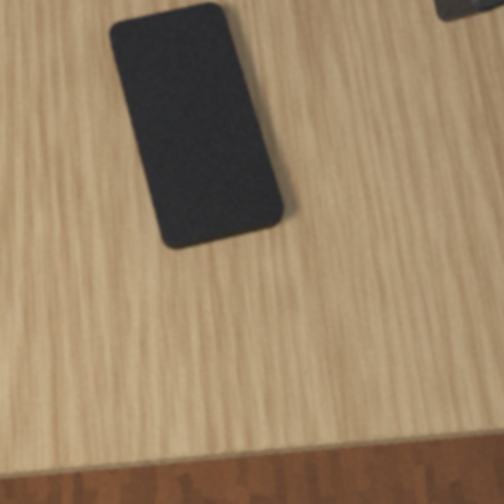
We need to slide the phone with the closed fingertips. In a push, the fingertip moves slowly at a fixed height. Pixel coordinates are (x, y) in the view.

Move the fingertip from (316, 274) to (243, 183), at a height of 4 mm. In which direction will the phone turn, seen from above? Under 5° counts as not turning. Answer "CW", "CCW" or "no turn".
no turn
